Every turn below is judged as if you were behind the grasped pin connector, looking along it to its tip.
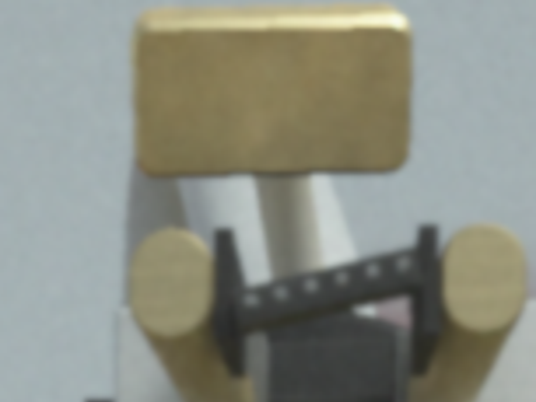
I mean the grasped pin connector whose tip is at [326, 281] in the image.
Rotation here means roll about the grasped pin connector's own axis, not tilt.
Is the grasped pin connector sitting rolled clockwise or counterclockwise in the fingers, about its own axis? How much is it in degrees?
13° clockwise
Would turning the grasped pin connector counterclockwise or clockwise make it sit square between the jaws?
Counterclockwise
